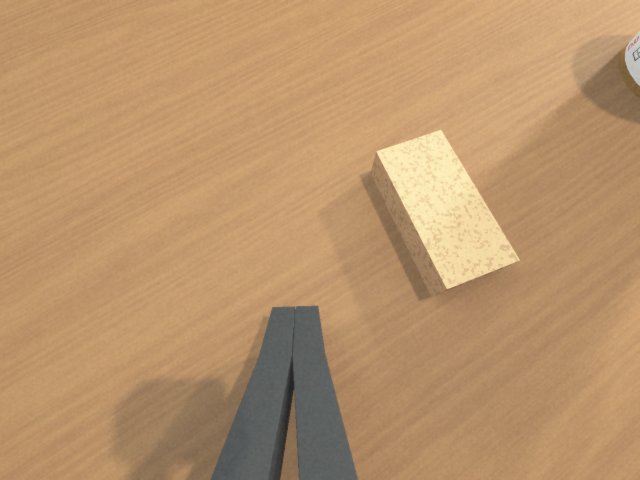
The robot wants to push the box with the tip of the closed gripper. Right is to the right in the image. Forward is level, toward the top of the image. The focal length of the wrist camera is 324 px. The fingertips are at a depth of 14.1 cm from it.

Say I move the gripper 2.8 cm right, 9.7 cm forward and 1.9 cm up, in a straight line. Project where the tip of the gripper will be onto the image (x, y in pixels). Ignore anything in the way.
[357, 107]

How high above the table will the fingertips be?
3.2 cm

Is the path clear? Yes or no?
Yes
